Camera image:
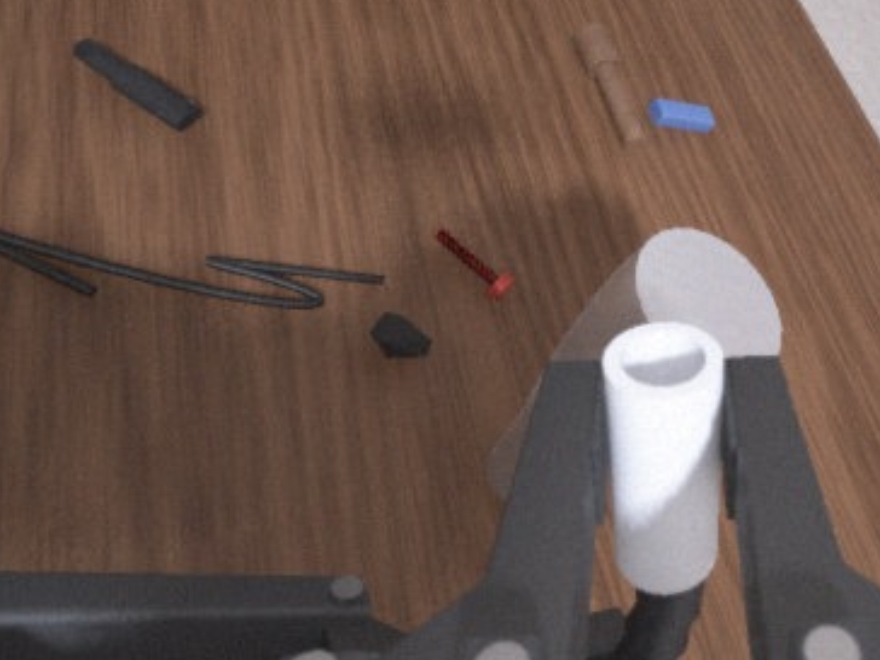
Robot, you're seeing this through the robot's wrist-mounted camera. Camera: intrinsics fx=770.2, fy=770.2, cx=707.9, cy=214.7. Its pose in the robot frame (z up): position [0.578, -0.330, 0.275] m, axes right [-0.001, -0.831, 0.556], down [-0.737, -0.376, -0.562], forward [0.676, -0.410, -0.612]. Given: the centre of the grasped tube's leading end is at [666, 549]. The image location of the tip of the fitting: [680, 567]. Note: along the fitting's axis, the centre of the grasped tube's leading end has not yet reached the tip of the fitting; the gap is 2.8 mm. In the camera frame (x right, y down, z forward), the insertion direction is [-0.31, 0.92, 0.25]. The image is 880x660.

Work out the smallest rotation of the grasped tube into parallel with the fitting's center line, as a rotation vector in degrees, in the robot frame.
[16, 8, -12]
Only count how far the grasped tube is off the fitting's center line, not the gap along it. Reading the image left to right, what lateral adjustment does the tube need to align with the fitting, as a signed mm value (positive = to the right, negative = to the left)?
+2.8 mm
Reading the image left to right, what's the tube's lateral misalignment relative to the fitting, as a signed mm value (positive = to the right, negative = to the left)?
-2.8 mm
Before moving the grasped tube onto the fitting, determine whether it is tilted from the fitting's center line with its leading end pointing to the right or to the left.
right
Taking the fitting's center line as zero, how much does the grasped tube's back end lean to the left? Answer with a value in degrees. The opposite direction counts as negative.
+14
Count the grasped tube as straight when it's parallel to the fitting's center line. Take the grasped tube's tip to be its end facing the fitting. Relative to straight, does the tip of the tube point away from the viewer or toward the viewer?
away
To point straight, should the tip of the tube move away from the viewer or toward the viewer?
toward
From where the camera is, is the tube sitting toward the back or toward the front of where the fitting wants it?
front
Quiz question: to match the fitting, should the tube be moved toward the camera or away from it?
Away from it
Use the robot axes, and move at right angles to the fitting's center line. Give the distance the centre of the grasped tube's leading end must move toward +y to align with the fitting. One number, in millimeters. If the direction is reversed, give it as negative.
-2.9
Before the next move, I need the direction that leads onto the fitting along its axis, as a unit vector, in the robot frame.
[-0.51, -0.19, -0.84]
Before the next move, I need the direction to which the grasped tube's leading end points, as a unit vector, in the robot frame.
[-0.33, -0.51, -0.79]
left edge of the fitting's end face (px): [655, 557]
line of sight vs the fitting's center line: 52°
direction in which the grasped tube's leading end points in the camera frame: [-0.02, 0.88, 0.48]
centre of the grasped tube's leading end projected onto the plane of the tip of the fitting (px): [660, 564]
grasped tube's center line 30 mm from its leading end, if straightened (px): [731, 371]
